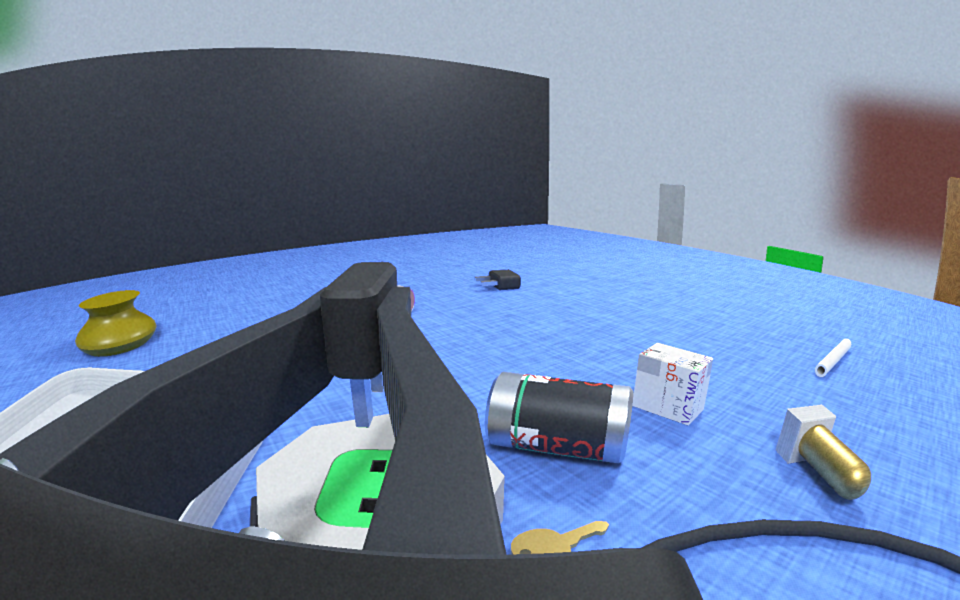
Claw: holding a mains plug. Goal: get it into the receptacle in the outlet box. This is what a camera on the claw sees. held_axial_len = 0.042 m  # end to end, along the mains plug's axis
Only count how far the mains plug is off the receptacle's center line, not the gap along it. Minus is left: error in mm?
3 mm
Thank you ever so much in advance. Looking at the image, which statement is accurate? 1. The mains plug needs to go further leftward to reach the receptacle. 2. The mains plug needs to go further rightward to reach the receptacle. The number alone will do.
1
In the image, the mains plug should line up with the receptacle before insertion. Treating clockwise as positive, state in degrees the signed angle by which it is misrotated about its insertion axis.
+2°
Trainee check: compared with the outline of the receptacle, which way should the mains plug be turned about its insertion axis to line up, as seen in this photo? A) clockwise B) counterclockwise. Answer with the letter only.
B
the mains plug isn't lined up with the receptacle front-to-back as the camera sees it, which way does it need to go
forward, toward the camera
